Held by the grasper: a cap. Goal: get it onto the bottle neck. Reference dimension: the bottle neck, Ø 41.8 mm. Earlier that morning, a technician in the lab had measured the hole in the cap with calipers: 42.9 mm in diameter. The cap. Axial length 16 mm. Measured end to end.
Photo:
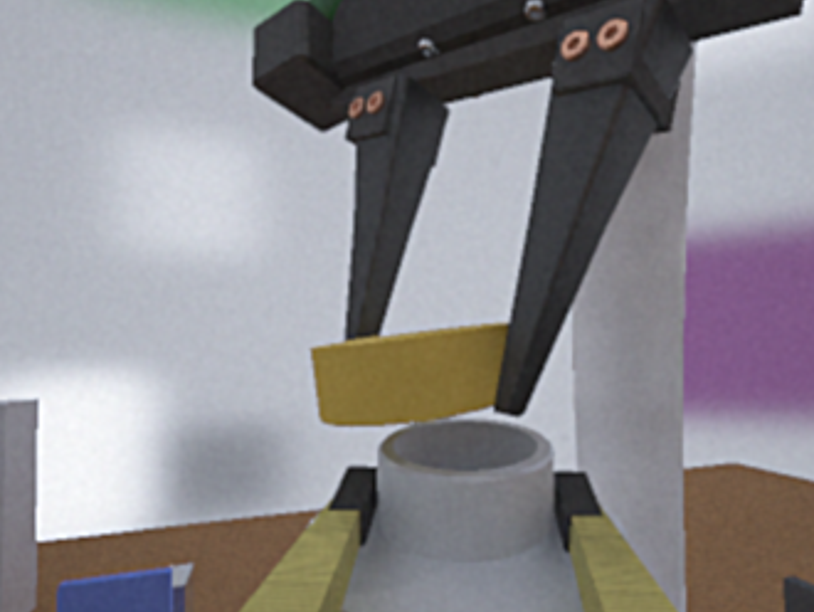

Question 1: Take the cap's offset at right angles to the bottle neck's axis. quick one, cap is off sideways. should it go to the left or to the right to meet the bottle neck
to the right
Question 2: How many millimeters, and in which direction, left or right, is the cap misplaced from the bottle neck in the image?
10.3 mm, left
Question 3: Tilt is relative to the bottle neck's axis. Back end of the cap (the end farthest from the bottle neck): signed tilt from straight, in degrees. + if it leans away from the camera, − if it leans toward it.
6°
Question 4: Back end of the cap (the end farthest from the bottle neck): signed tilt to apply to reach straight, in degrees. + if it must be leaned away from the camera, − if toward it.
-6°
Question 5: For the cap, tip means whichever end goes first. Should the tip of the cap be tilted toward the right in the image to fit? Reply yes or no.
no
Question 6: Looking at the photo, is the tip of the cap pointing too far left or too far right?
It's pointing too far right.
